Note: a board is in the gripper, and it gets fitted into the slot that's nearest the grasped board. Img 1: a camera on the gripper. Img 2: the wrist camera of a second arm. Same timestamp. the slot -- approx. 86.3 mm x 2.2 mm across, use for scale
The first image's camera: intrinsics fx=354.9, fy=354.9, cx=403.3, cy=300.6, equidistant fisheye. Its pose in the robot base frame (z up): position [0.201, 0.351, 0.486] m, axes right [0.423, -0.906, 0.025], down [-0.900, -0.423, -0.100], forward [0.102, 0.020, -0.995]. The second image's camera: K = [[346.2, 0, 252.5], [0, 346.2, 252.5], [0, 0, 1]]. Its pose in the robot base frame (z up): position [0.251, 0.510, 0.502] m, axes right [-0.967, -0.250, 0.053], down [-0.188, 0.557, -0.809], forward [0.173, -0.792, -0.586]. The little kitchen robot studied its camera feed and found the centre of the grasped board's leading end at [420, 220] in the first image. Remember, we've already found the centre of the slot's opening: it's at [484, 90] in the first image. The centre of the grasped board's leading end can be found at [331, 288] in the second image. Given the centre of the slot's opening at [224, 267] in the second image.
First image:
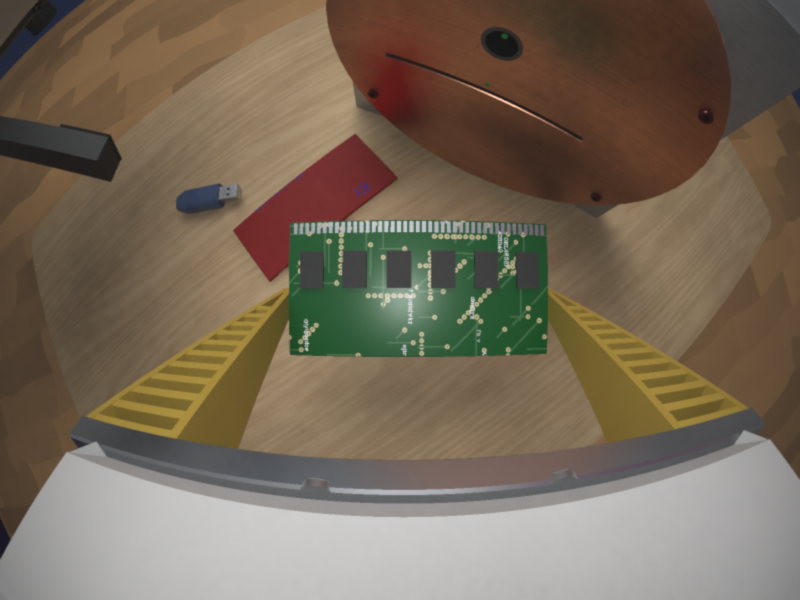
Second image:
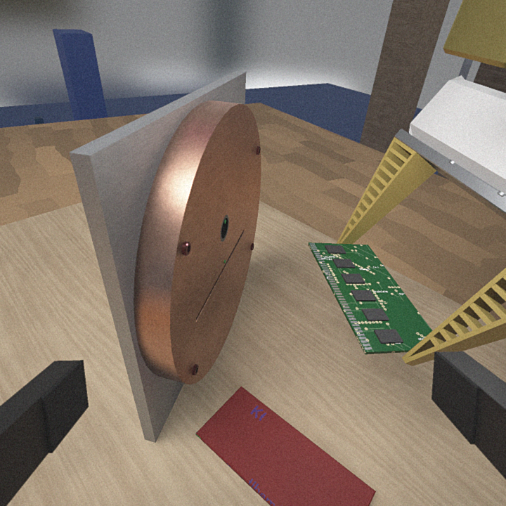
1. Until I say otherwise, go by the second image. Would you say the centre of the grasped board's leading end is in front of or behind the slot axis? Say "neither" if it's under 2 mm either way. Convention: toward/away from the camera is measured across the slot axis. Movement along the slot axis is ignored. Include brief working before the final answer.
The second image: leading end at [331, 288], slot at [224, 267]
The first image: leading end at [420, 220], slot at [484, 90]
Let g be the gap along the axis, d the offset away from the second image's camera, and s the offset downward in the second image
s ≈ -0.2 mm
In the second image it looks 60.0 mm out along the axis: 0.97 g + 0.24 d = 60.0
In the first image it looks -0.1 mm across the axis (right is positive): 0.82 d - 0.58 s = -0.1
Solving: g = 61.9 mm, d = -0.3 mm
Answer: neither
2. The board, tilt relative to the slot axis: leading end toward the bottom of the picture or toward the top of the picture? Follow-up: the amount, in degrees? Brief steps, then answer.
Leading end at [331, 288]
30 mm back along its center line: [379, 288]
If it were straight, that would be at [387, 300]
The difference has a component of 10.0 px toward the top of the picture
At about 1.81 px/mm, that's 10.0 / 1.81 = 5.5 mm
Its rear end leans asin(5.5 / 30) = 11° that way, so its leading end points toward the bottom of the picture
Answer: Down, 11°
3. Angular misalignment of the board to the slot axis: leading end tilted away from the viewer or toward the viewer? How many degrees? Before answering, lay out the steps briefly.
If it were straight, the board would be seen about 94° from end-on
It's seen about 117° from end-on
Its rear end leans 117 - 94 = 23° away from the viewer, so its leading end points toward the viewer
Answer: Toward, 23°
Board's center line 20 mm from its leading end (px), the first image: [420, 282]
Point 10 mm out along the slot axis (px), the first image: [476, 107]
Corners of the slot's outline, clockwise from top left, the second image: [243, 229], [243, 232], [197, 319], [197, 316]
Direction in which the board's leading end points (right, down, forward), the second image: [-0.97, -0.03, -0.25]
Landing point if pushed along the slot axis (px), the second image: [224, 266]
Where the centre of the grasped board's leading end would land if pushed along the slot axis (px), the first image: [484, 90]
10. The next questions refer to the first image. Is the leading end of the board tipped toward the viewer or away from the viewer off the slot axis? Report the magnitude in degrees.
Toward, 5°
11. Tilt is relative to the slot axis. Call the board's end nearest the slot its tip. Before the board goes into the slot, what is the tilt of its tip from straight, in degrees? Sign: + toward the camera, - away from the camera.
+5°
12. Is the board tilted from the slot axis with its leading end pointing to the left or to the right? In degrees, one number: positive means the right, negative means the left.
-25
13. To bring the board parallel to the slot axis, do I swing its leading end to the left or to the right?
Right
